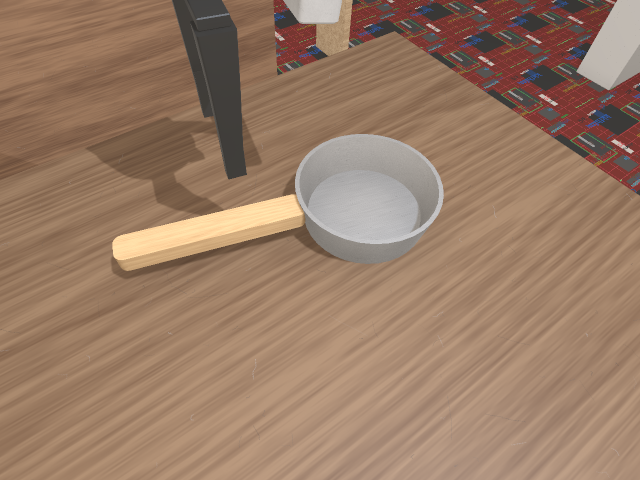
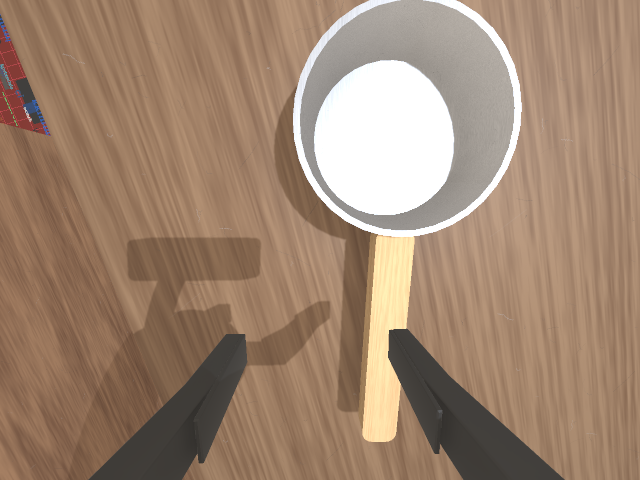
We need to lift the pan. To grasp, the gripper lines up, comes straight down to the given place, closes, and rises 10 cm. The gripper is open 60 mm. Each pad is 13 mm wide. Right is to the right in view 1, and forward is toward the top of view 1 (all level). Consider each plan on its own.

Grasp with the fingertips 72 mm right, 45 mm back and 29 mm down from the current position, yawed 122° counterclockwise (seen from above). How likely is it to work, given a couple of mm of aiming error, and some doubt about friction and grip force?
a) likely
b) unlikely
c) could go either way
b

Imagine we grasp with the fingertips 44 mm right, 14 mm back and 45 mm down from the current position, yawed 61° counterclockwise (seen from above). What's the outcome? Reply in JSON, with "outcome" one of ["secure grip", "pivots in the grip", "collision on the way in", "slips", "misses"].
{"outcome": "pivots in the grip"}

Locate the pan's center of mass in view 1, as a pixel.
[350, 206]

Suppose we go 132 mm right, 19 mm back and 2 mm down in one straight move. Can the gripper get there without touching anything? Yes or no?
Yes

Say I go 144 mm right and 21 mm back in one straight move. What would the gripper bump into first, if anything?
Nothing
